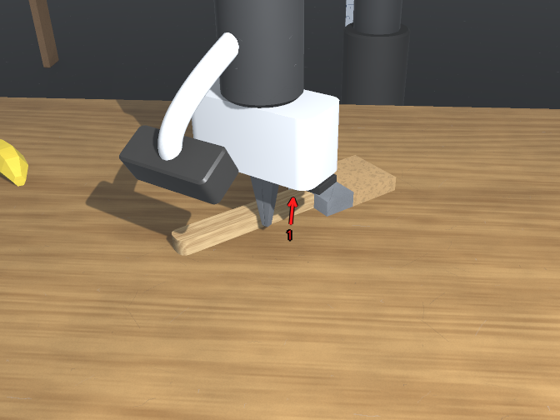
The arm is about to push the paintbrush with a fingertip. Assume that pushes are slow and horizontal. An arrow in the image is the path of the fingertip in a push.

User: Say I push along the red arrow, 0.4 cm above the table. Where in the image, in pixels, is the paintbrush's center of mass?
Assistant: (306, 196)

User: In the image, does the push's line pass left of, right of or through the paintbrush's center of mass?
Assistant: Left of it

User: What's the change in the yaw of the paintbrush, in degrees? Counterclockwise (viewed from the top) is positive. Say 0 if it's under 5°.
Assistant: -13
